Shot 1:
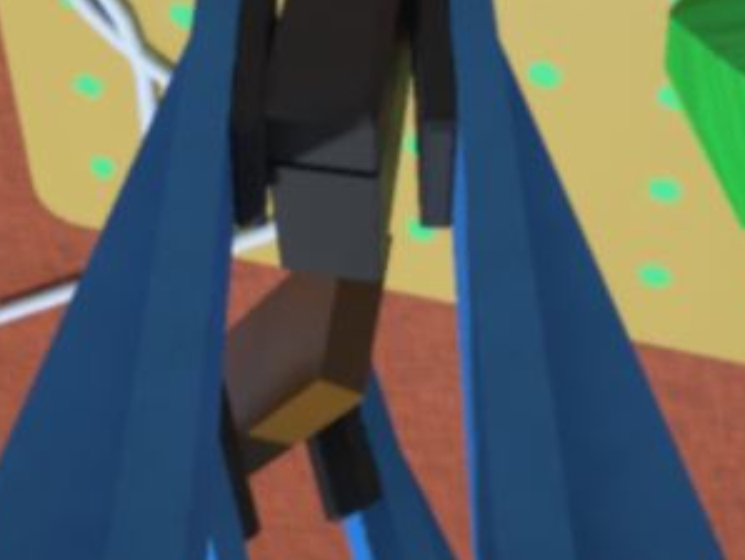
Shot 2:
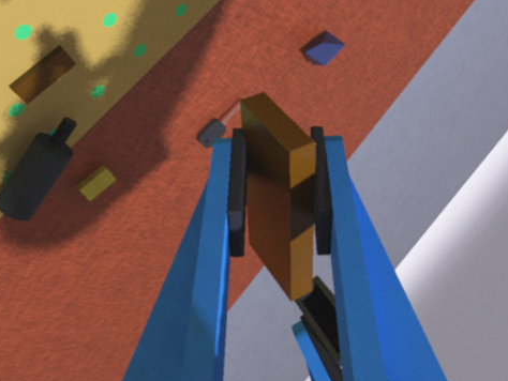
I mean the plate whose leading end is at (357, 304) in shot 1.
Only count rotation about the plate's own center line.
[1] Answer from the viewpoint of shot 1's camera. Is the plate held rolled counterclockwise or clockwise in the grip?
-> Clockwise

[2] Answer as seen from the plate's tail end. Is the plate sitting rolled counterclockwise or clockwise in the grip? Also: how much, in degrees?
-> Counterclockwise, 30°

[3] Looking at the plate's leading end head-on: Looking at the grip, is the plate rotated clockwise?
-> Yes
